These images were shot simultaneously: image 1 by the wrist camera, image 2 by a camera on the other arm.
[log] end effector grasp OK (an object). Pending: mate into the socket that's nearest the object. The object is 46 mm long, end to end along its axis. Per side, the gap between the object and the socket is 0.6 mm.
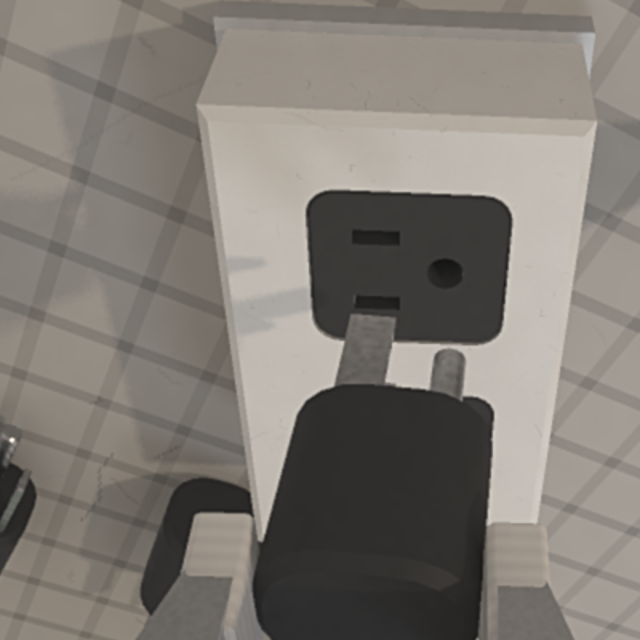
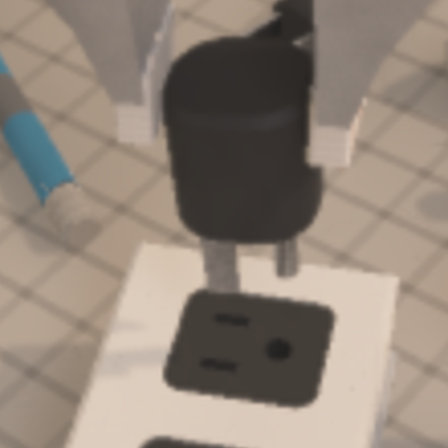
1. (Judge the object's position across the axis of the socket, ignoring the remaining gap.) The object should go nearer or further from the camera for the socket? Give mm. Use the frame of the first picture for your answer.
Further, 0.9 mm.
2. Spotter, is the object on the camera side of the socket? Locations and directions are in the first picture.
Yes
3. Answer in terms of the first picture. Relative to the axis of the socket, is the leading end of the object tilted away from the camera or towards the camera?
Towards
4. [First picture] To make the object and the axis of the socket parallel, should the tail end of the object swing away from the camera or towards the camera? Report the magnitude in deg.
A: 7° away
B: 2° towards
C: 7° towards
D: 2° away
B
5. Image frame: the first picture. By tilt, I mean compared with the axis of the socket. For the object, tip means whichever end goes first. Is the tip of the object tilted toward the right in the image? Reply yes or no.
yes
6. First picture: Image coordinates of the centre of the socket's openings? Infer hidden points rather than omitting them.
(408, 272)
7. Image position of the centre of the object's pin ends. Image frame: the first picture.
(409, 354)
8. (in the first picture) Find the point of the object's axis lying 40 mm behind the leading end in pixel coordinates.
(371, 582)
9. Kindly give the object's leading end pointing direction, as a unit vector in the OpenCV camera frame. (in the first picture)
[0.09, -0.71, 0.70]
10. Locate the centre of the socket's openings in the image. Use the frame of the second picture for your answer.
(249, 345)
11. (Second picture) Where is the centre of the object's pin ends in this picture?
(256, 269)
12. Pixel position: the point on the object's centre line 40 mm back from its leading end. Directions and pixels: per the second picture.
(241, 104)
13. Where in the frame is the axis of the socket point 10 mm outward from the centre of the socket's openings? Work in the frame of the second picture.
(250, 311)
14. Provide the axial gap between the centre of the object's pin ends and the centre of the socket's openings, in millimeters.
21.2 mm
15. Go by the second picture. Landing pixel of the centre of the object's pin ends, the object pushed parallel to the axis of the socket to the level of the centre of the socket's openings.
(255, 343)
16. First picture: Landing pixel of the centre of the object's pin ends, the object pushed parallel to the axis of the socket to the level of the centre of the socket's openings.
(414, 268)
